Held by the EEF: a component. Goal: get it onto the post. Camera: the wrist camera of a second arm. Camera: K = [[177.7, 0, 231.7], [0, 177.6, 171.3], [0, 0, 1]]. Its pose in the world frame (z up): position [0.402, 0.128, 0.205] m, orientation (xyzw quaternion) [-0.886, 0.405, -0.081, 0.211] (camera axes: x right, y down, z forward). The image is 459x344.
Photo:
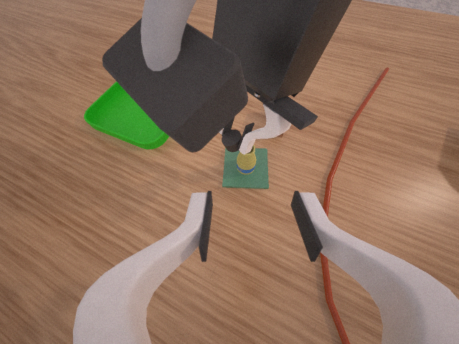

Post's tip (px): [247, 148]
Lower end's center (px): [234, 144]
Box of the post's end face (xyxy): [239, 141, 255, 154]
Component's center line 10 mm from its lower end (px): [231, 138]
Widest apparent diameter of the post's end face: 16 px
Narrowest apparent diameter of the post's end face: 13 px
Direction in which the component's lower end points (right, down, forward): [0.35, 0.46, 0.82]
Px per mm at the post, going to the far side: 0.8
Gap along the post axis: 0.0038 m
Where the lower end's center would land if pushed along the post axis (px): [234, 146]
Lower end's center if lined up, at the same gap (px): [247, 146]
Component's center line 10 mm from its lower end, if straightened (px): [234, 138]
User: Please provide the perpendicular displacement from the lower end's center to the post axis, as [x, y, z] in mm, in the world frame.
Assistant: [6.7, -12.0, 0.0]
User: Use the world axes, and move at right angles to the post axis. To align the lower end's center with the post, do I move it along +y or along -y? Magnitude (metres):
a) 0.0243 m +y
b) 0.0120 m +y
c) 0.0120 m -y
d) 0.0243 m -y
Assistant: c
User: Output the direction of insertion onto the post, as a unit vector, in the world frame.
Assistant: [0.00, 0.00, -1.00]
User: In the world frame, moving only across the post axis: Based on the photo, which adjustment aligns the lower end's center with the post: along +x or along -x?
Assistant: +x
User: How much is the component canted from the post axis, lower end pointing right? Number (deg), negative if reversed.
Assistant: +19
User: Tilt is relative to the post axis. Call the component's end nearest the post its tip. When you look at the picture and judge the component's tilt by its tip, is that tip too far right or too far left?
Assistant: The tip is too far right.
